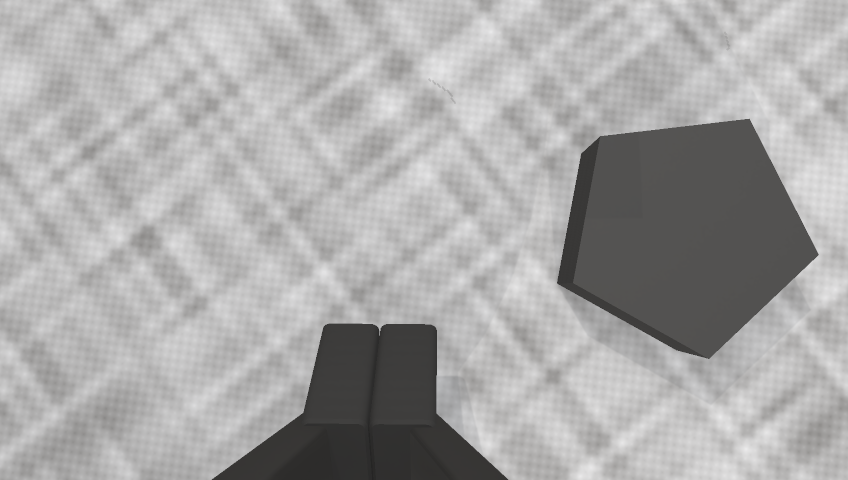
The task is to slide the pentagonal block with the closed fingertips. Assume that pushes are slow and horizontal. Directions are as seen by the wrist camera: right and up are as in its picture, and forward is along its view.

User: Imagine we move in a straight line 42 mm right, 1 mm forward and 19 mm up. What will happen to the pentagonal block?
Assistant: It slides along with almost no turn.
